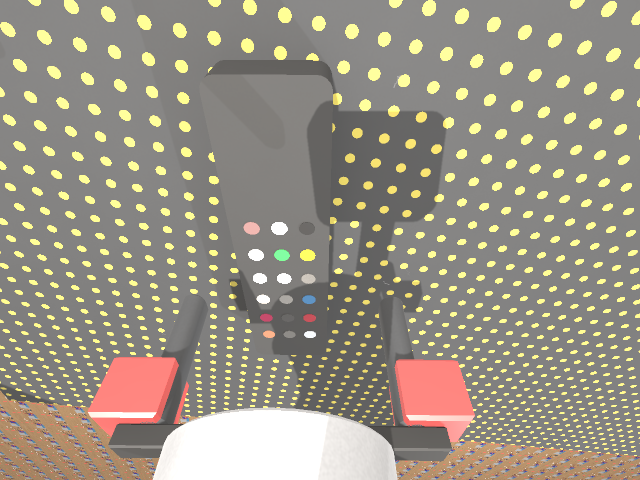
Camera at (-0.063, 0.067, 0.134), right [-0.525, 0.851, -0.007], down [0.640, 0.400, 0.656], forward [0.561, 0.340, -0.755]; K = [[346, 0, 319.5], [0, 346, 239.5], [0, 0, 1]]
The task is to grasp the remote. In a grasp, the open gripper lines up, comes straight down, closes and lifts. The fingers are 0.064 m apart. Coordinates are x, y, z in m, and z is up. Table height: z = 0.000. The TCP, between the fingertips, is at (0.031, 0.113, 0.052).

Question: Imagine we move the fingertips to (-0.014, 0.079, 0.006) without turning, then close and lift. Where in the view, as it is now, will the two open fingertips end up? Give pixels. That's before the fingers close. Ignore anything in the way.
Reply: (193, 109) and (366, 111)

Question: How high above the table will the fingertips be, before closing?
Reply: 0.006 m

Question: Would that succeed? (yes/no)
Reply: yes
